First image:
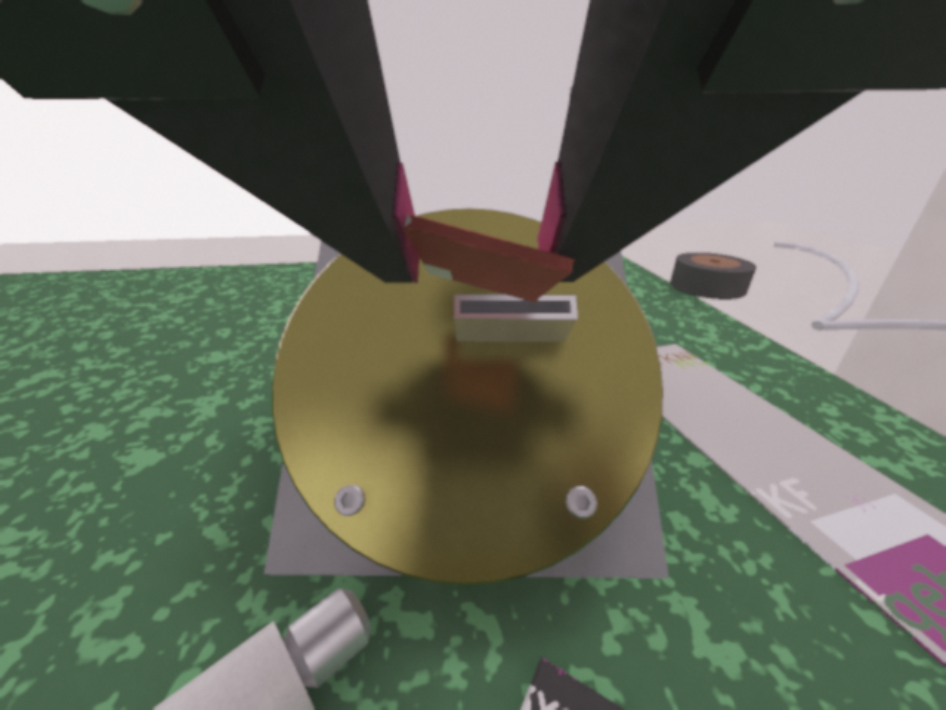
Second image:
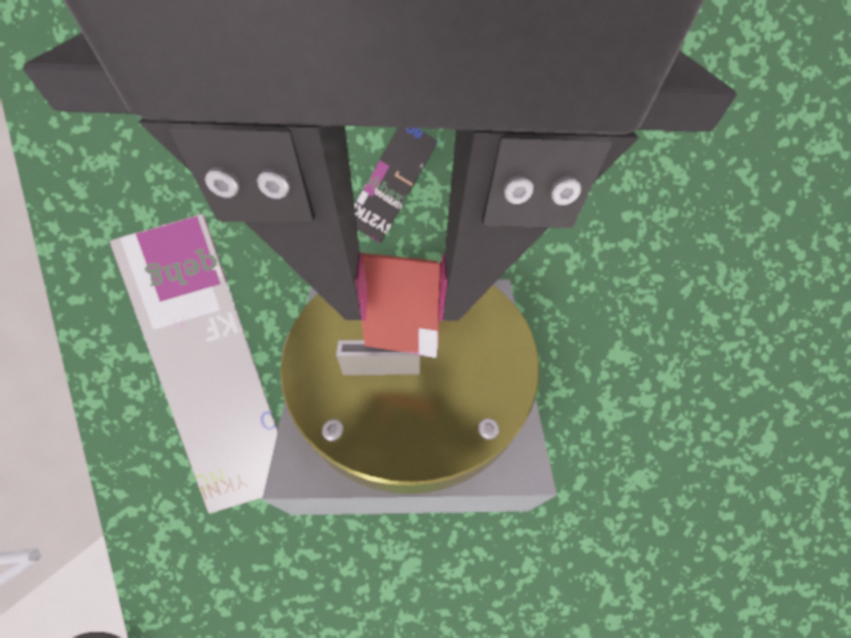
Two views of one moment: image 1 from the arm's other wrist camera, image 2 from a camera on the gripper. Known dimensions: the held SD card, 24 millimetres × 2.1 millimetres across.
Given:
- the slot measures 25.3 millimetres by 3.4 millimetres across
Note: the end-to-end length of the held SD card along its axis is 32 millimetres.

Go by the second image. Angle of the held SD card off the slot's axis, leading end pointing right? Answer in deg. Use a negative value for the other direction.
-2
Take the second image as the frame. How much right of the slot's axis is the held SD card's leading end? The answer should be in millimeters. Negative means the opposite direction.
+7
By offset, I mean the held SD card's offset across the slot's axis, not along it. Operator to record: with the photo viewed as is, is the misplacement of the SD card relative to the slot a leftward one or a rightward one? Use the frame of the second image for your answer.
Rightward
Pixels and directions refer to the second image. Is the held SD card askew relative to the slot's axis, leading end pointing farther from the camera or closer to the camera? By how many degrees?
20° closer
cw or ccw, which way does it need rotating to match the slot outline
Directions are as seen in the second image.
ccw
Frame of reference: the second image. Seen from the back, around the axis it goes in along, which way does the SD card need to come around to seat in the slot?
Counterclockwise
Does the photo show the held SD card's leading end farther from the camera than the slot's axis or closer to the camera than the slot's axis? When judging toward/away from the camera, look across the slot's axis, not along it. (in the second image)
Closer
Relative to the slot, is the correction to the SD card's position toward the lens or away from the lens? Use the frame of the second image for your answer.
Away from the lens
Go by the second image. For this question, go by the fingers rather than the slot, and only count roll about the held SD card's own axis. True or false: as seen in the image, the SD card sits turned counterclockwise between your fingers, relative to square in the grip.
False
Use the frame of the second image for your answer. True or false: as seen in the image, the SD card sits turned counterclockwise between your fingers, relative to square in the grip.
False
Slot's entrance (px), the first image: [515, 306]
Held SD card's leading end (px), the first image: [482, 283]
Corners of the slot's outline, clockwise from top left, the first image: [459, 299], [570, 300], [571, 313], [459, 313]
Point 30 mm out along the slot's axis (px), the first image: [534, 217]
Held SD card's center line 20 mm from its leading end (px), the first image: [485, 262]
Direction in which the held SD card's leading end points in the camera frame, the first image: [0.00, -0.01, 1.00]
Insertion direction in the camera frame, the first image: [0.00, 0.34, 0.94]
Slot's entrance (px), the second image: [378, 347]
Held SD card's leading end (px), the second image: [400, 349]
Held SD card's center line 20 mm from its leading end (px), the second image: [398, 295]
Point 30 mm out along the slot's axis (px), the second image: [370, 289]
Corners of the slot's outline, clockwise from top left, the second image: [342, 343], [416, 343], [416, 352], [340, 352]
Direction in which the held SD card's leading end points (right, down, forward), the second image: [-0.01, 0.84, 0.55]
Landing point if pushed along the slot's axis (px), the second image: [400, 356]
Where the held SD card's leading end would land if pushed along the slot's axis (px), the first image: [482, 293]
